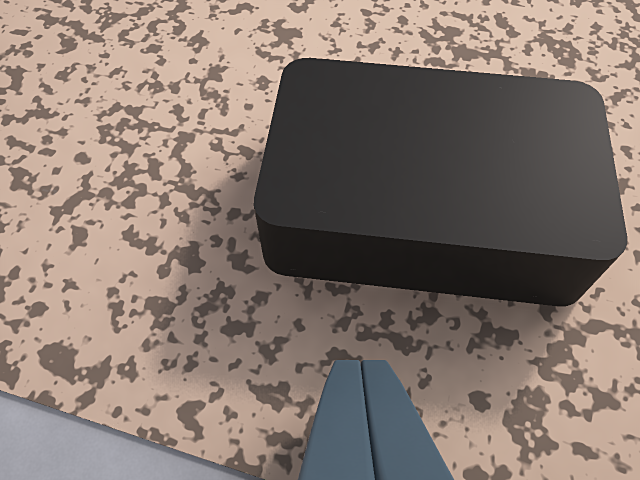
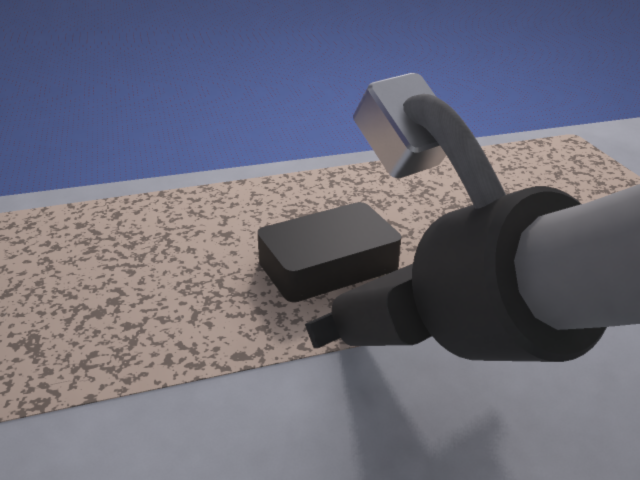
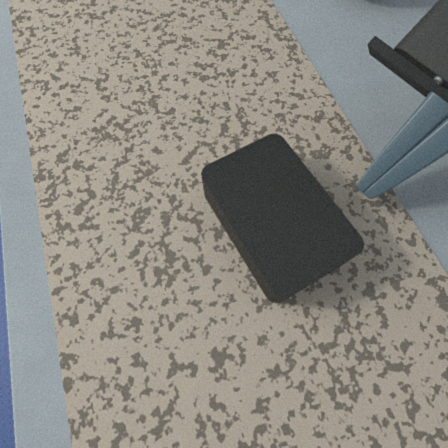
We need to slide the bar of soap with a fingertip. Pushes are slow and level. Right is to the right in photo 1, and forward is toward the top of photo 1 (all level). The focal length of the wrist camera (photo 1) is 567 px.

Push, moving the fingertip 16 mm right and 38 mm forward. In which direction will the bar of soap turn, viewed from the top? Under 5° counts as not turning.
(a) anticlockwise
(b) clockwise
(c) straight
c
